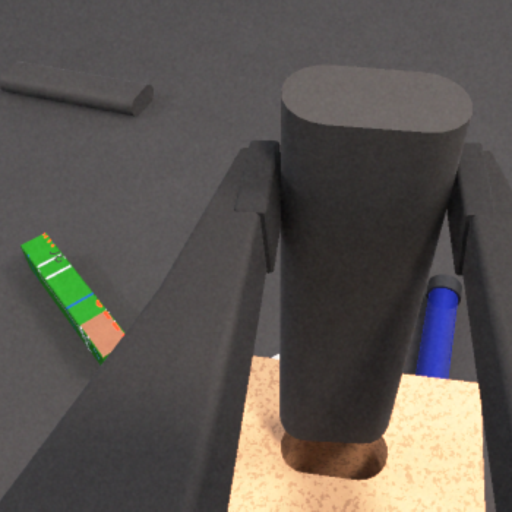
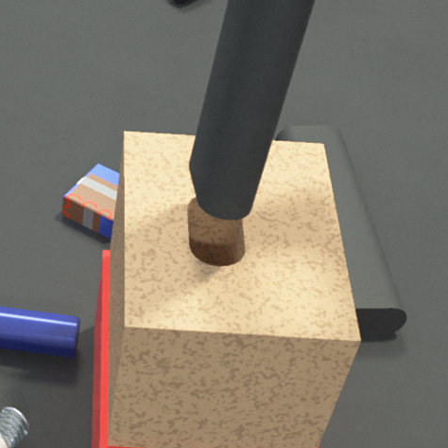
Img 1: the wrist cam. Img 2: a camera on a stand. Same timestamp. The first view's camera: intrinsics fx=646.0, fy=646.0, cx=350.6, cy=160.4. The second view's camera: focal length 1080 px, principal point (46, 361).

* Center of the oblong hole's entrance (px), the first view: (334, 448)
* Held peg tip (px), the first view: (334, 414)
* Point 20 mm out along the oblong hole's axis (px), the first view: (334, 416)
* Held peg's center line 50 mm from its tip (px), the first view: (346, 325)
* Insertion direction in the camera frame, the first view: [-0.02, 0.77, 0.64]
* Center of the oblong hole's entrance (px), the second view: (215, 228)
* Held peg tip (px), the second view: (219, 185)
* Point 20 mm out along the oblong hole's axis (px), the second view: (226, 181)
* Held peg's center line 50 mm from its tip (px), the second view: (258, 43)
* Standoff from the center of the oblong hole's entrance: 18.2 mm
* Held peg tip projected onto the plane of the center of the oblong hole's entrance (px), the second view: (210, 228)
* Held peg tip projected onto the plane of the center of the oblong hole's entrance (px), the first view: (334, 443)
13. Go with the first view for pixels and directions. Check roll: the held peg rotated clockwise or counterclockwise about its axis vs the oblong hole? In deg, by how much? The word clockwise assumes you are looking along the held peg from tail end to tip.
Counterclockwise, 5.9°
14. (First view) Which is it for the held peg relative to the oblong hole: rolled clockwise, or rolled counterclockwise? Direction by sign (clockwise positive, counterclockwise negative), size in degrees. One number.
-5.9
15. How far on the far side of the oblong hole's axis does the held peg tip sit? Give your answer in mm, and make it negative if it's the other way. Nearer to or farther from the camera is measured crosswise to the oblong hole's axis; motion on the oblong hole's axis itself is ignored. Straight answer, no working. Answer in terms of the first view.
1.8
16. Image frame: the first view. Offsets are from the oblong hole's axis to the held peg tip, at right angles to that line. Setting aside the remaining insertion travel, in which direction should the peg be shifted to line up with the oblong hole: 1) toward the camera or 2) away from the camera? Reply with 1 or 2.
1
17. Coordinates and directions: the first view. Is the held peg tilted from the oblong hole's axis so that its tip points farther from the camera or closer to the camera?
Farther
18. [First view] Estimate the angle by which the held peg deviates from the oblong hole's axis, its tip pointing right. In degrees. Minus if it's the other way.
-3.3
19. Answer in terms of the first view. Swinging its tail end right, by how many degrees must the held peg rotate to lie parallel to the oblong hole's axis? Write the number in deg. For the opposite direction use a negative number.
-3.3
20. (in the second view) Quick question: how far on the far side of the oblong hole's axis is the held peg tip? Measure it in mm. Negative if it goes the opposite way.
-0.4
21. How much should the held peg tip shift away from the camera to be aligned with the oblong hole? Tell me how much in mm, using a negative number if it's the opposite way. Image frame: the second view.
0.4
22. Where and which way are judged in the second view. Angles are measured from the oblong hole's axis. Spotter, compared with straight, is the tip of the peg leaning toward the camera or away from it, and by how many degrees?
Toward the camera, 4.4°
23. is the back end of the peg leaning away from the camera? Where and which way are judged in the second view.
yes
